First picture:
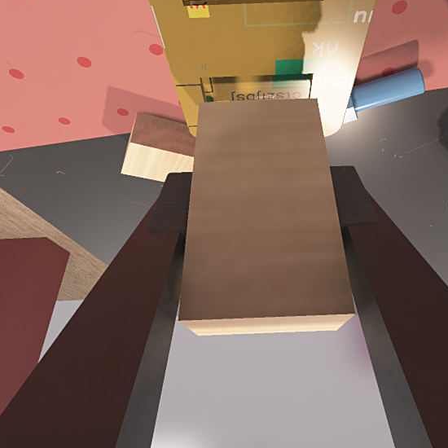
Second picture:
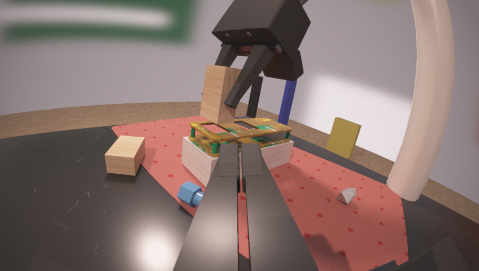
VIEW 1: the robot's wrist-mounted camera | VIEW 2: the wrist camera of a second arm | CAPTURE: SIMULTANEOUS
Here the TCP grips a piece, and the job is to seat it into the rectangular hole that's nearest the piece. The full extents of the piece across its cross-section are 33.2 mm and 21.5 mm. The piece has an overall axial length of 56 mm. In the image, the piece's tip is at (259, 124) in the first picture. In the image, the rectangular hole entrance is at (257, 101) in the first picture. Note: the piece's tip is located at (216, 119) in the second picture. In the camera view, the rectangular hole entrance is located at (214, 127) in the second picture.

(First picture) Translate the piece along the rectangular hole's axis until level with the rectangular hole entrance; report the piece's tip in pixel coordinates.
(258, 101)
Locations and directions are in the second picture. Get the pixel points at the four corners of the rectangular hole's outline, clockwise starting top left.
(198, 123), (214, 122), (232, 131), (215, 133)
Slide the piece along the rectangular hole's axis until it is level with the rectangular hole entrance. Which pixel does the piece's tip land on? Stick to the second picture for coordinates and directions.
(215, 127)
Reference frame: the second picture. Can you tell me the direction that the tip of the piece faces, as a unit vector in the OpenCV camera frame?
[-0.17, 0.93, 0.32]
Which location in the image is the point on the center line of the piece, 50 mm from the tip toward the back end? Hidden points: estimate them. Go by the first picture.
(266, 297)
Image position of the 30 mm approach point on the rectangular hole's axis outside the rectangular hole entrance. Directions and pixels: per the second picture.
(218, 100)
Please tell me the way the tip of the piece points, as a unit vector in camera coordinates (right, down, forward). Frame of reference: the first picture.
[-0.03, -0.82, 0.57]
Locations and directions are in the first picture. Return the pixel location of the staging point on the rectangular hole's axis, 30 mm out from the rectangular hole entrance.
(260, 181)
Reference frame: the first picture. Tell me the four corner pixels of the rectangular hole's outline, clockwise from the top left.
(199, 77), (313, 73), (306, 121), (210, 125)
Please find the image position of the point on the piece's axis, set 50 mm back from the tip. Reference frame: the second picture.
(223, 72)
